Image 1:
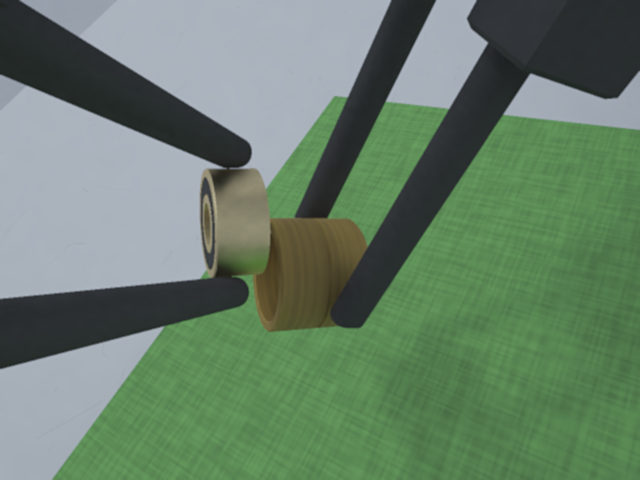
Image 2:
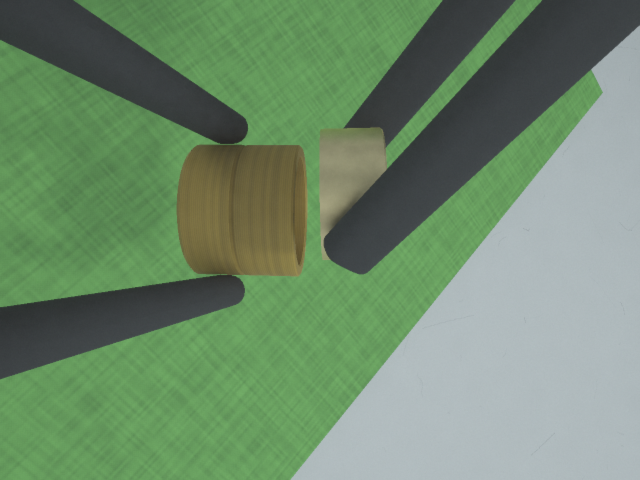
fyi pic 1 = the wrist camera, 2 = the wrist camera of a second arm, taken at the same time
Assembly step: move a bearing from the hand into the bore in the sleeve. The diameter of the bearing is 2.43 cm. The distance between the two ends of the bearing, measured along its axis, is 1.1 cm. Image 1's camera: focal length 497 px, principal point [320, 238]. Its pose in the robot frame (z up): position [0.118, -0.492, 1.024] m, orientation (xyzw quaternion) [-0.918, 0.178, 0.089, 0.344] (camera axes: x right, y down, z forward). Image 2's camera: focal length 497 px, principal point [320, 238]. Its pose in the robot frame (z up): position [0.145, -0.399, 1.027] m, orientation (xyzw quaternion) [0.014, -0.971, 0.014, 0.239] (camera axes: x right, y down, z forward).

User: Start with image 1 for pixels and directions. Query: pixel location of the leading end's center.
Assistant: [255, 221]
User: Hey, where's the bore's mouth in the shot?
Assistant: [265, 274]
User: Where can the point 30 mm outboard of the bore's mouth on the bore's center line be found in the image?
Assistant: [144, 279]
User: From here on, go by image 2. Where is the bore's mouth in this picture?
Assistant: [301, 211]
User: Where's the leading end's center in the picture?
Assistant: [322, 195]
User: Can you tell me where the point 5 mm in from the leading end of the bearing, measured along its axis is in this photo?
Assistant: [348, 194]
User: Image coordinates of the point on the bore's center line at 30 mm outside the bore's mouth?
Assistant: [434, 213]
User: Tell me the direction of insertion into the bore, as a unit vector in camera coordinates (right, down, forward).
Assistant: [-1.00, -0.02, 0.07]
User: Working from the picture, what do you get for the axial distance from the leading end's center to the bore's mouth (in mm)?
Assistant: 6
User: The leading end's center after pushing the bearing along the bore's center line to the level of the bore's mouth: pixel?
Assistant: [289, 194]
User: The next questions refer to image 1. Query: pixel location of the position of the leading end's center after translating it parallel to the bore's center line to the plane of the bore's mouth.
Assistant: [281, 221]
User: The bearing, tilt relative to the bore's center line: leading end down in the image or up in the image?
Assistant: up
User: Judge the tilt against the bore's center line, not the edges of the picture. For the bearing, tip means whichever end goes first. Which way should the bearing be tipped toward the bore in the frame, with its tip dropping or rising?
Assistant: dropping
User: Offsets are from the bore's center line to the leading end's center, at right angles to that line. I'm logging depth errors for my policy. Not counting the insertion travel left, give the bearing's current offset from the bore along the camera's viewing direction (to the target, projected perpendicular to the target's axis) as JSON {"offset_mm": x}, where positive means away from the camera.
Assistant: {"offset_mm": -15}
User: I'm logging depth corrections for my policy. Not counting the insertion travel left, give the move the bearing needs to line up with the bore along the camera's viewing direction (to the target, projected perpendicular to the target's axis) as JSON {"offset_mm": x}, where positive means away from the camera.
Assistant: {"offset_mm": 15}
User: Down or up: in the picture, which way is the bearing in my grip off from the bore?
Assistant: up
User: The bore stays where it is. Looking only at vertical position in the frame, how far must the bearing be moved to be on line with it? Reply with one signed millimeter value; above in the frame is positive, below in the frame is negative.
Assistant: -13 mm
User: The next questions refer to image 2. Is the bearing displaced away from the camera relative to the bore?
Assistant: No
